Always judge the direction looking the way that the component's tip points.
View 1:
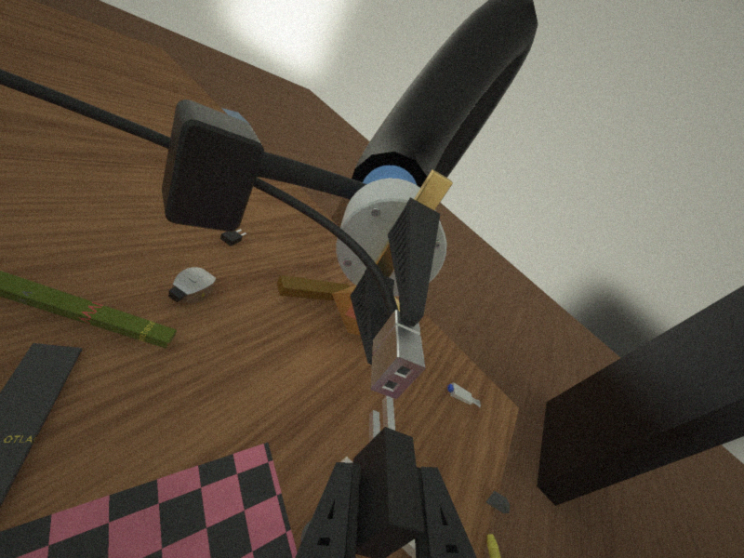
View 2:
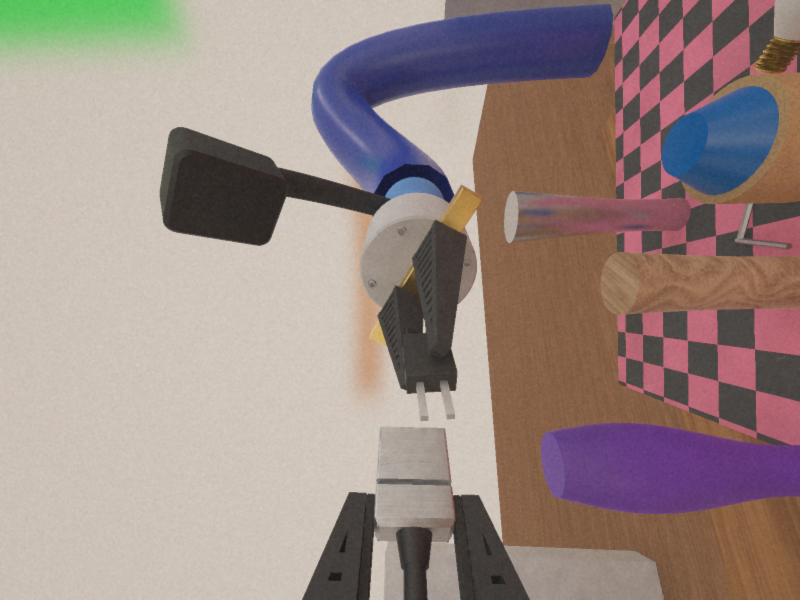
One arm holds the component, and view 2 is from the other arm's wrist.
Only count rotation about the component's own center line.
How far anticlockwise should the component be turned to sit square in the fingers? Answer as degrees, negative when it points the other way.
29
